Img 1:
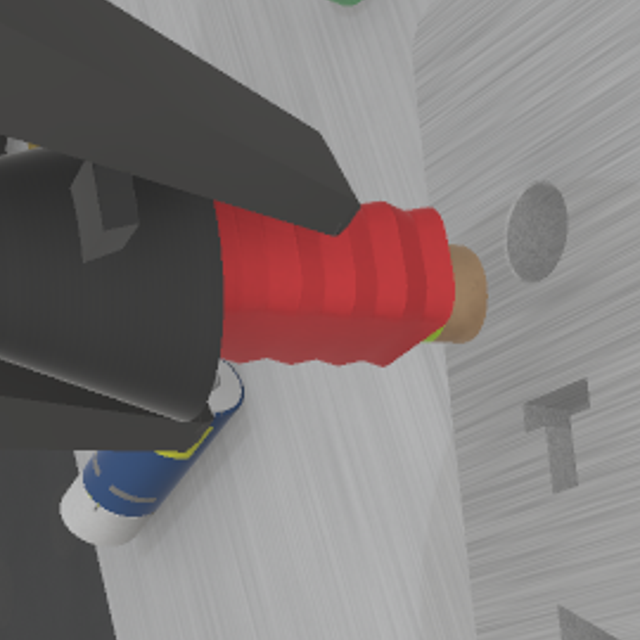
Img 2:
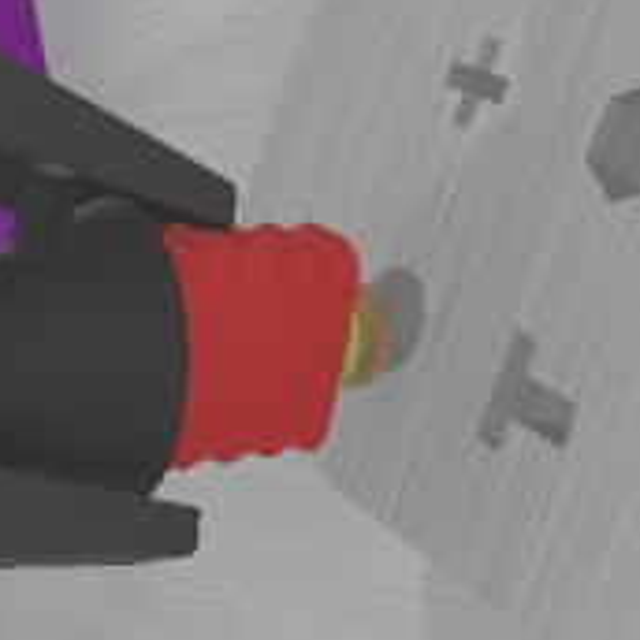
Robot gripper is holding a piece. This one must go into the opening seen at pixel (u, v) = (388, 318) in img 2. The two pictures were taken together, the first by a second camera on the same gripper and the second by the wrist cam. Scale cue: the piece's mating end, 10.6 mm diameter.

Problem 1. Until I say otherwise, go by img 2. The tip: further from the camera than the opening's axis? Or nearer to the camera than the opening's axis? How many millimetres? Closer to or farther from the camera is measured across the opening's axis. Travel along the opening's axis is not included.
Nearer, 9.9 mm
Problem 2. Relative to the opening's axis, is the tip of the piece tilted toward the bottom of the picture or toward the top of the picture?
Up
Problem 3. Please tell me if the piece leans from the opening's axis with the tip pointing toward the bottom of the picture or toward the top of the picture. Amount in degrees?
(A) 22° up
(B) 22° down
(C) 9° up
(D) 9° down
C
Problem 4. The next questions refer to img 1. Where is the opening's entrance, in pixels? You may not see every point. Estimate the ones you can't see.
x=534, y=232
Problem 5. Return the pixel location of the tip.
x=465, y=295
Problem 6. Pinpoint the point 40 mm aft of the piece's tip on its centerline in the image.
x=36, y=264
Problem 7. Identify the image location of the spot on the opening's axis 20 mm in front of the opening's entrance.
x=379, y=188
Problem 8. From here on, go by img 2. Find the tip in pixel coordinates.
x=361, y=334
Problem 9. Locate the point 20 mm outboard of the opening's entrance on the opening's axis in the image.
x=239, y=295
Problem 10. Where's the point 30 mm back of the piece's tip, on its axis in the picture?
x=100, y=354
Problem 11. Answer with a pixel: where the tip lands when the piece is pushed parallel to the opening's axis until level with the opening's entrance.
x=442, y=346
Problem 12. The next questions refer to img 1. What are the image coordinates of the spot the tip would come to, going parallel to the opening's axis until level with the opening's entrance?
x=546, y=312
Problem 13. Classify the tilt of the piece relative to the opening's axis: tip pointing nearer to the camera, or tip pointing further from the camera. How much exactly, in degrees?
Nearer, 5°
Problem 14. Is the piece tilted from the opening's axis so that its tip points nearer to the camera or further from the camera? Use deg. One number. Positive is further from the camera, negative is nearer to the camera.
-5
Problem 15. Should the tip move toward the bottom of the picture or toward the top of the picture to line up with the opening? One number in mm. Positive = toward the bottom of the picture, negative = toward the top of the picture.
-8.8
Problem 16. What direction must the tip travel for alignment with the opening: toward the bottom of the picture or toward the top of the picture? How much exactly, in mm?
Up, 8.8 mm
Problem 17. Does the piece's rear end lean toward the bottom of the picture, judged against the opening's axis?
Yes
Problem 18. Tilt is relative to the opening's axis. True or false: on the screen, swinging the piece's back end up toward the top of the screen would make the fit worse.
False
